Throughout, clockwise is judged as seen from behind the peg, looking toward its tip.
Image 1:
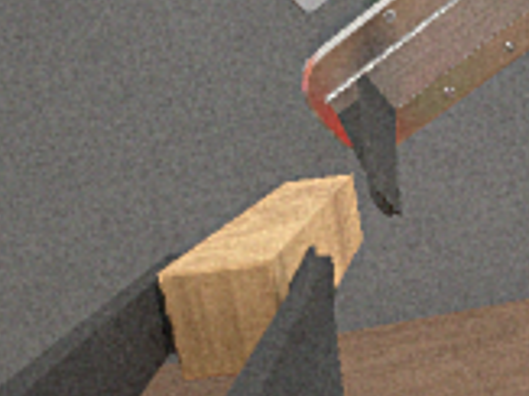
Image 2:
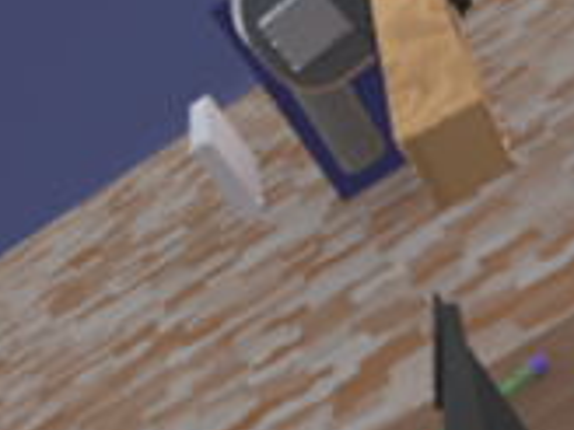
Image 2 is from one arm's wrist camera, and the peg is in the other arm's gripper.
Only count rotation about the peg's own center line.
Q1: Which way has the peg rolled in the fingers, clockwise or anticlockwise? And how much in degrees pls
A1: 7° anticlockwise
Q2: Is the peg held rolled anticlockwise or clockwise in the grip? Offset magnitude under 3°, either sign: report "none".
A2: Anticlockwise
